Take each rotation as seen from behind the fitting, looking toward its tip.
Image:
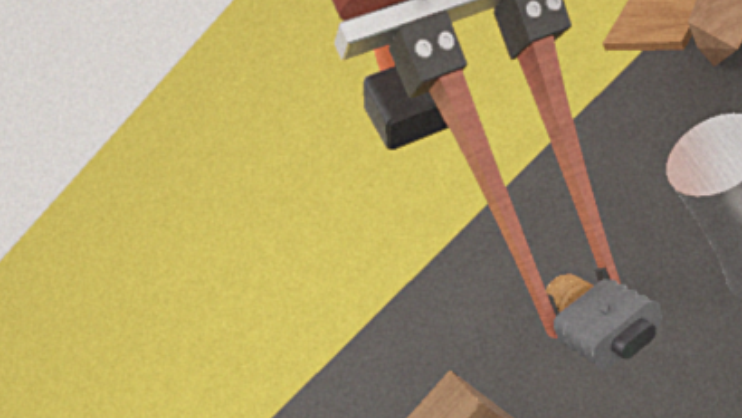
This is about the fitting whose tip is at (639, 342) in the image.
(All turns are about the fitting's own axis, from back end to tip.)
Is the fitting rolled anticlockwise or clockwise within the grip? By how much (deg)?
10.5° clockwise
